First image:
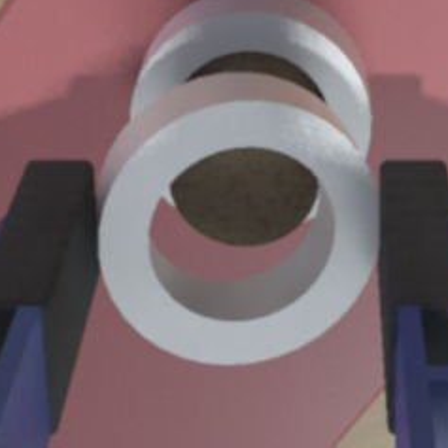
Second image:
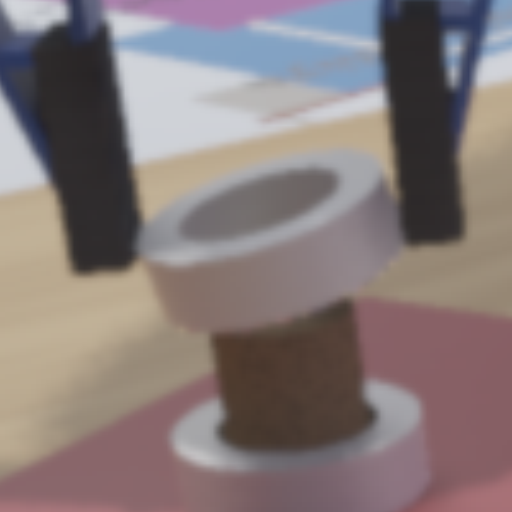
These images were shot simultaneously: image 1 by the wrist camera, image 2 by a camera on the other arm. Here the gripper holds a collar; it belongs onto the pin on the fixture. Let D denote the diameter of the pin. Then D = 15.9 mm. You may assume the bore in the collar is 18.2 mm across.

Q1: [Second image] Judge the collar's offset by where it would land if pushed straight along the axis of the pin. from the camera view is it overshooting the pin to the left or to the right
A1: to the right

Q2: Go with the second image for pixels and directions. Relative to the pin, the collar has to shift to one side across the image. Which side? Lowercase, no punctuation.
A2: left

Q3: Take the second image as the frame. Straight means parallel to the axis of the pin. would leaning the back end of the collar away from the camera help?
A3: yes

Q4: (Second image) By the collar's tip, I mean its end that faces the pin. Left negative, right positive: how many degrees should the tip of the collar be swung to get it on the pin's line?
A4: -11.7°

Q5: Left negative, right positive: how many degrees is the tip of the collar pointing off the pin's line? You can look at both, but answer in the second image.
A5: 11.7°

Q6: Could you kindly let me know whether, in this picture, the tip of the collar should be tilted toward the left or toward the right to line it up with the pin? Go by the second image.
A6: The tip should be tilted toward the left.
